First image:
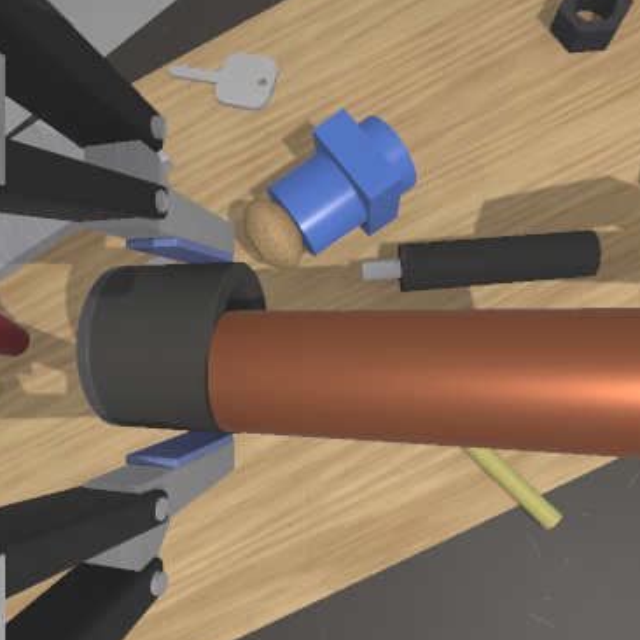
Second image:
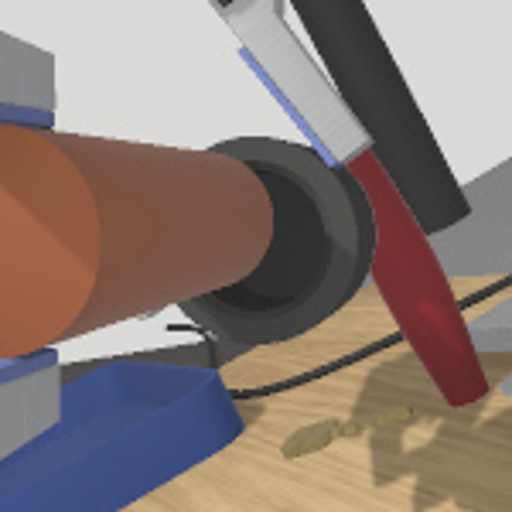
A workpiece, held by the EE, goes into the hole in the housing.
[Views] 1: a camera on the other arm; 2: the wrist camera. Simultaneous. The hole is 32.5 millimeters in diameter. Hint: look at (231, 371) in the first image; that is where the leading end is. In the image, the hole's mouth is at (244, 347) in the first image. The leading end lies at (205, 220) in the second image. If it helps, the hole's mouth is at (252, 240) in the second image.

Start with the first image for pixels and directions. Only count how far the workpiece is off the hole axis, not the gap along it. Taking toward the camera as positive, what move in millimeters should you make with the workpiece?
-10 mm
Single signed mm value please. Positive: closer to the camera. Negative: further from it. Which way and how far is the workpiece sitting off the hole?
10
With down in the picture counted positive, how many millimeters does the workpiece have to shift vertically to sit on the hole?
-6 mm
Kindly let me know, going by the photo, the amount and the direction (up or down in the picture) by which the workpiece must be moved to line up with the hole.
Up, 6 mm
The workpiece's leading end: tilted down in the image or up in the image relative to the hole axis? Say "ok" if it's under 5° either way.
ok
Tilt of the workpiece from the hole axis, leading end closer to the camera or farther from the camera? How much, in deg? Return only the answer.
0.0°
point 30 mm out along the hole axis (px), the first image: (351, 348)
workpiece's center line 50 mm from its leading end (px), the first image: (429, 376)
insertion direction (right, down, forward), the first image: [-0.95, 0.00, 0.33]
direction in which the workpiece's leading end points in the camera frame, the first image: [-0.95, 0.00, 0.33]
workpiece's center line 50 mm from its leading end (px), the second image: (141, 226)
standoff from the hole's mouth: 0 mm
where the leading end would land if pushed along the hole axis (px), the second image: (205, 220)
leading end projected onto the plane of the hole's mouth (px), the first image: (231, 370)
